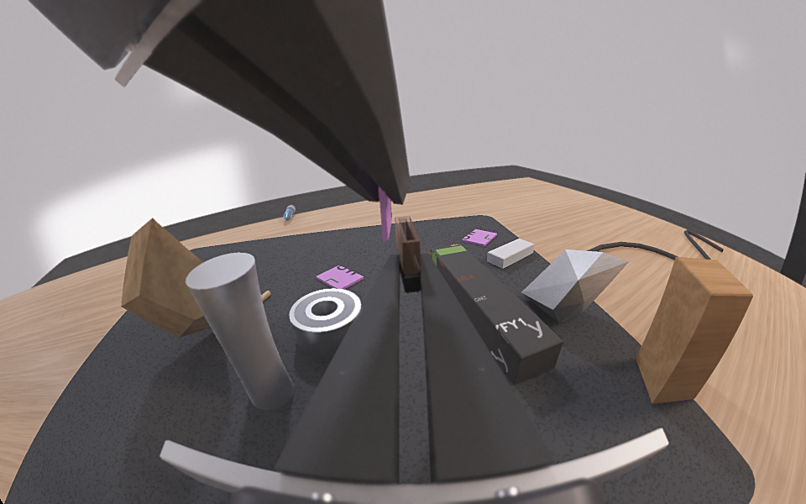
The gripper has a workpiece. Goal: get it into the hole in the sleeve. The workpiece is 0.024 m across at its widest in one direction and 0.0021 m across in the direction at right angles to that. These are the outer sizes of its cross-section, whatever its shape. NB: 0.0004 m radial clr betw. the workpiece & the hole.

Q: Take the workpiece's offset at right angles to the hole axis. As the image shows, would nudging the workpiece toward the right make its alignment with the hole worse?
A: No

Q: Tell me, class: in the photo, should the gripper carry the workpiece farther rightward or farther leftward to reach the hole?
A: It should carry it farther rightward.

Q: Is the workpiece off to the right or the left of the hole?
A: It's off to the left.

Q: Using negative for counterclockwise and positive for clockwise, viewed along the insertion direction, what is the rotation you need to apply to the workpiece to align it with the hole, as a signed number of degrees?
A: -9°

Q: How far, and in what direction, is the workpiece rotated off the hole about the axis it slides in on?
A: 9 degrees clockwise

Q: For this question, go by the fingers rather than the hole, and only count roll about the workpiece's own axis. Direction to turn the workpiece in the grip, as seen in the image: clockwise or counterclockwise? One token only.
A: clockwise

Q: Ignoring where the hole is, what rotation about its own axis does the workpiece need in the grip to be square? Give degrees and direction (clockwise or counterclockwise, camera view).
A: 25° clockwise
